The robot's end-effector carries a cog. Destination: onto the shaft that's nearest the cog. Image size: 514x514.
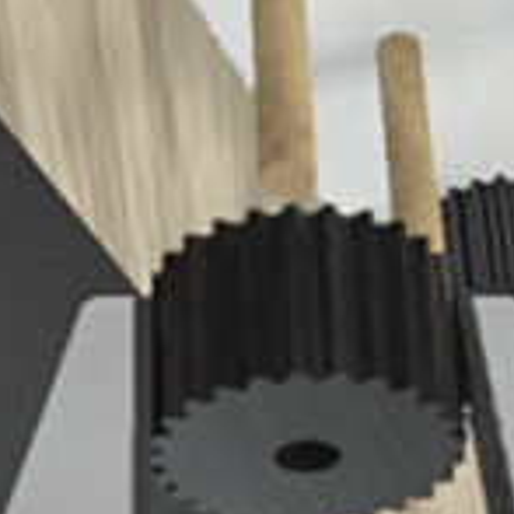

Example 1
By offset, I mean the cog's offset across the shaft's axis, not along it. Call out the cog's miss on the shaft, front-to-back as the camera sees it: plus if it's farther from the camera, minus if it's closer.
-1.5 mm

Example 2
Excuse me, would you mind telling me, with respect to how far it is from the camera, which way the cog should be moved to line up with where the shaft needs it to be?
Farther from the camera

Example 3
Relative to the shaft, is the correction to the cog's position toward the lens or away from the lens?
Away from the lens

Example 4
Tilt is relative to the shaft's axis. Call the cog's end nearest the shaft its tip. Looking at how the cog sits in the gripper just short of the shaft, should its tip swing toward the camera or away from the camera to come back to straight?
Its tip should swing 2.5° away from the camera.

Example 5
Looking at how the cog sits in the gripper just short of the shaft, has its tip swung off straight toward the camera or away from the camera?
Its tip has swung 2.5° toward the camera.
